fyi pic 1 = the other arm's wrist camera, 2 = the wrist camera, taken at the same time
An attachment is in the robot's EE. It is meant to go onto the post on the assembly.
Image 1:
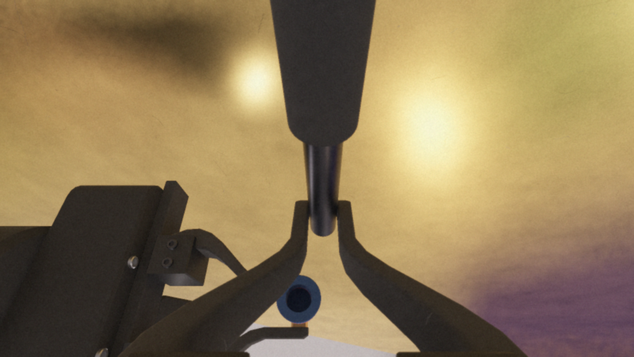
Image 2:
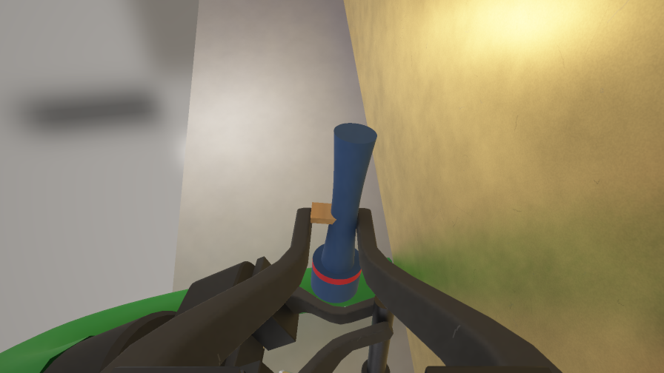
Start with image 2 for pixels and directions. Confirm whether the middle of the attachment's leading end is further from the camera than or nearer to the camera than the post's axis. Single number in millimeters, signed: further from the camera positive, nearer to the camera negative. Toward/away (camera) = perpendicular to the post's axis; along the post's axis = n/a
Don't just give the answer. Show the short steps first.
Image 2: leading end at [334, 283], post at [385, 299]
Image 1: leading end at [298, 298], post at [322, 224]
Let g be the gap along the axis, d the offset away from image 2's camera, and s the offset to the right in image 2
s ≈ -18.6 mm
In image 2 it looks 2.0 mm out along the axis: 0.65 g + 0.76 d + 0.08 s = 2.0
In image 1 it looks -8.5 mm across the axis (right is positive): 0.99 d - 0.13 s = -8.5
Solving: g = 18.3 mm, d = -11.0 mm
Answer: -11.0
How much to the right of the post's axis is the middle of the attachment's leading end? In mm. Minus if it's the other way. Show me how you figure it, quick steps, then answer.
Leading end at [334, 283], post at [385, 299]
Gap along the axis ≈ 18.5 mm
Pushed straight on, it lands at [334, 318]
Its miss has a component of 49.6 px to the left
Scale that way ≈ 2.66 px/mm
Offset = 49.6 / 2.66 = 18.6 mm
Answer: -18.6
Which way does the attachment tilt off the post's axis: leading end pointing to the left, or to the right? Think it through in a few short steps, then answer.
Leading end at [334, 283]
50 mm back along its center line: [353, 149]
If it were straight, that would be at [335, 144]
The difference has a component of 18.4 px to the right
At about 4.0 px/mm, that's 18.4 / 4.0 = 4.6 mm
Its back end leans asin(4.6 / 50) = 5° that way, so its leading end points to the left
Answer: left
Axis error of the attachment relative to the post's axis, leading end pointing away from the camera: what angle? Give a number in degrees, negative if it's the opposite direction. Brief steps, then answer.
Leading end at [334, 283]
50 mm back along its center line: [353, 149]
If it were straight, that would be at [335, 144]
The difference has a component of 3.3 px nearer to the camera
At about 1.63 px/mm, that's 3.3 / 1.63 = 2.0 mm
Its back end leans asin(2.0 / 50) = 2° that way, so its leading end points further from the camera
Answer: 2
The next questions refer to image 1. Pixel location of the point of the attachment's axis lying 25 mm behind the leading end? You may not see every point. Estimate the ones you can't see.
[299, 303]
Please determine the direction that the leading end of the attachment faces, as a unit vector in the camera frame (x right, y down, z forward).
[0.05, -0.45, -0.89]
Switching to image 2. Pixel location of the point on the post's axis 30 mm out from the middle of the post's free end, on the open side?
[393, 240]
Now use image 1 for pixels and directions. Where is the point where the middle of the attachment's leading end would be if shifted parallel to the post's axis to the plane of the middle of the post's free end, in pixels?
[294, 286]
